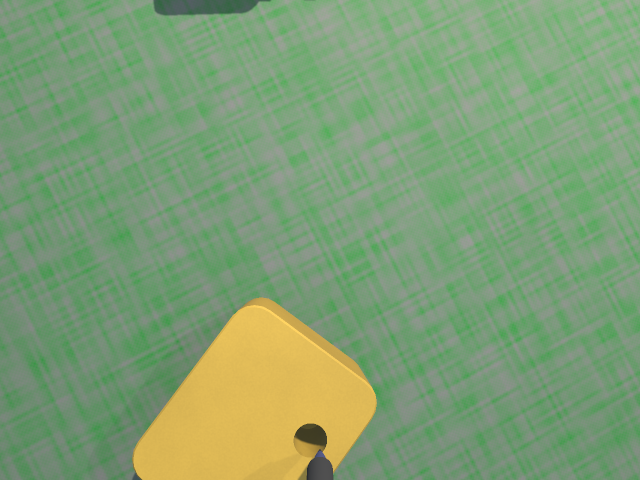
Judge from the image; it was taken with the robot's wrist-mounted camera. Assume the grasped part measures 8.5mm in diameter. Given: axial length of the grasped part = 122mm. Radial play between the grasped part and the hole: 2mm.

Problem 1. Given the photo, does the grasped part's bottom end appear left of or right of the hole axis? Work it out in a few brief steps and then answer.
Leading end at (319, 450), hole at (310, 440)
Gap along the axis ≈ 6.2 mm
Pushed straight in, it lands at (319, 443)
Its miss has a component of 8.2 px right
Scale that way ≈ 2.68 px/mm
Offset = 8.2 / 2.68 = 3.1 mm
=> right

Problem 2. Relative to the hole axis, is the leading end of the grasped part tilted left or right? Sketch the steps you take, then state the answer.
Leading end at (319, 450)
10 mm back along its center line: (319, 464)
If it were straight, that would be at (321, 463)
The difference has a component of 1.9 px left
At about 2.98 px/mm, that's 1.9 / 2.98 = 0.6 mm
Its rear end leans asin(0.6 / 10) = 3° that way, so its leading end points right
=> right

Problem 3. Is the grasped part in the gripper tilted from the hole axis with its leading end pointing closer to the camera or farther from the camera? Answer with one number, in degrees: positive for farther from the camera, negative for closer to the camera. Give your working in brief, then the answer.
If it were straight, the grasped part would be seen about 23° from end-on
It's seen about 26° from end-on
Its rear end leans 26 - 23 = 3° farther from the camera, so its leading end points closer to the camera
=> -3

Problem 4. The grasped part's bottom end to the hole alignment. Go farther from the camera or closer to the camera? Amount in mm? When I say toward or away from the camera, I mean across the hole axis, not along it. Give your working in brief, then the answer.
Leading end at (319, 450), hole at (310, 440)
Gap along the axis ≈ 6.2 mm
Pushed straight in, it lands at (319, 443)
Its miss has a component of 3.8 px farther from the camera
Scale that way ≈ 2.72 px/mm
Offset = 3.8 / 2.72 = 1.4 mm
=> closer, 1.4 mm

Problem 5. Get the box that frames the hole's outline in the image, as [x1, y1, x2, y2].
[293, 423, 327, 457]

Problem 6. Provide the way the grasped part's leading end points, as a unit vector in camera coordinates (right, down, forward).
[0.00, 0.00, 1.00]
